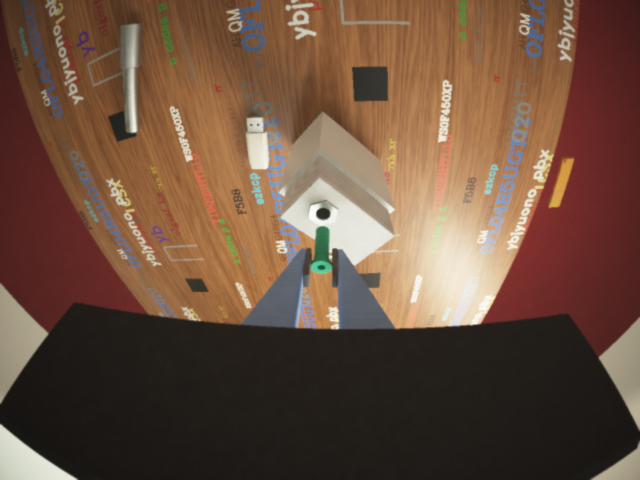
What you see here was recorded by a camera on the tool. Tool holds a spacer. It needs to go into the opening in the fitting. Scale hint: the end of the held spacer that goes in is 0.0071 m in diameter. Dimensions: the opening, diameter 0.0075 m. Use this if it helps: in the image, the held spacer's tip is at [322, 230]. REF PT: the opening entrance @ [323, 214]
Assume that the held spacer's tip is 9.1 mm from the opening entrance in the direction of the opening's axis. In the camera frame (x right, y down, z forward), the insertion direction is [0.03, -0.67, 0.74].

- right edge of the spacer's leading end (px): [329, 231]
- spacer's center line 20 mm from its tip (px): [321, 263]
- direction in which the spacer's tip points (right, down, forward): [0.03, -0.76, 0.65]
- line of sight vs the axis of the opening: 36.8°
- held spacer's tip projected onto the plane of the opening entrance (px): [323, 219]
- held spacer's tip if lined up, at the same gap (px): [322, 225]
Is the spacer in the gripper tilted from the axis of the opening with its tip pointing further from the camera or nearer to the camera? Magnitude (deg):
nearer, 7.1°
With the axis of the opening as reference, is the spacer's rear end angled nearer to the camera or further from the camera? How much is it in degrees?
further, 7.1°
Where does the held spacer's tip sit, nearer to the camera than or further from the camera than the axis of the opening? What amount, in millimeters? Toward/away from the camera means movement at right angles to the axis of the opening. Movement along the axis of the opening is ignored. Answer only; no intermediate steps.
further, 3 mm
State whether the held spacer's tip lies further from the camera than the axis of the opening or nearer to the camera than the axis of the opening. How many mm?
further, 3 mm
